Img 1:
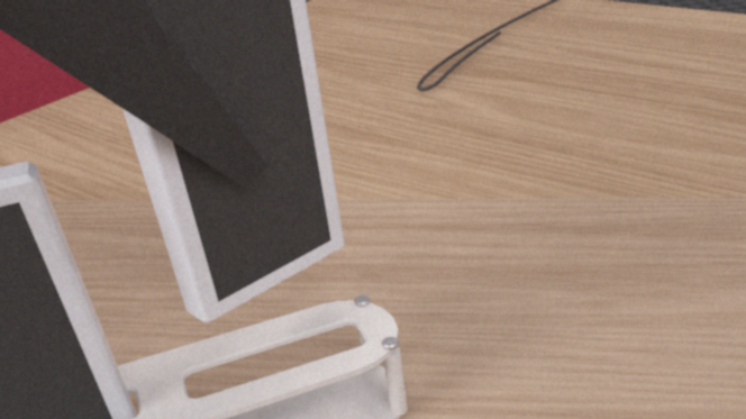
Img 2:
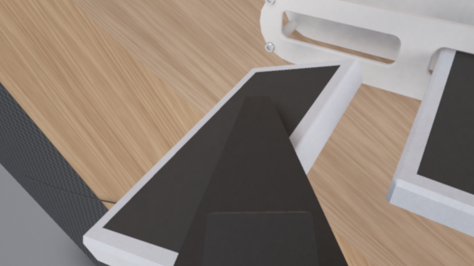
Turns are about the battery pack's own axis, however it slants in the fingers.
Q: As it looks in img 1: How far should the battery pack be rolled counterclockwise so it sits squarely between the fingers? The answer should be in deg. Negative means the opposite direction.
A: -23

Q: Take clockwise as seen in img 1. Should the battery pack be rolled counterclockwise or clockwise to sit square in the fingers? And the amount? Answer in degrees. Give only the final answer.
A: 23° clockwise

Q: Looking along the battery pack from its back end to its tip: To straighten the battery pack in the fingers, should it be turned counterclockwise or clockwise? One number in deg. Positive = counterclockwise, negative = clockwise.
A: -23
